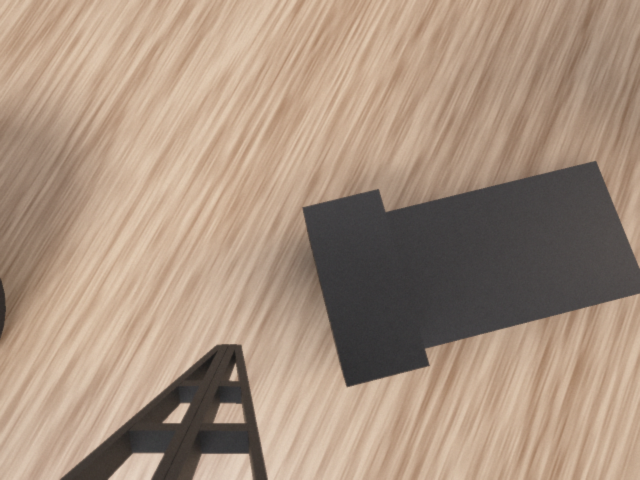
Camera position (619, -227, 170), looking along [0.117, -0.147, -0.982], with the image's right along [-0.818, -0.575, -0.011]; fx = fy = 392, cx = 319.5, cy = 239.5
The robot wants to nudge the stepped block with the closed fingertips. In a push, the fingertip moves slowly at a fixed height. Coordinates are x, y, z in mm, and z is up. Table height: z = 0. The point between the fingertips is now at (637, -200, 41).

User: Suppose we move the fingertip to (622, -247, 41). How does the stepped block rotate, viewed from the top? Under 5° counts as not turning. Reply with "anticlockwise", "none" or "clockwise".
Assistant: clockwise

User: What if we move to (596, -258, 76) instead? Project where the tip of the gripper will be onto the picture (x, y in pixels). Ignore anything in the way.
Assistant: (475, 260)

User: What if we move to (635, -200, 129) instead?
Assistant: (25, 440)

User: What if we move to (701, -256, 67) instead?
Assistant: (149, 66)
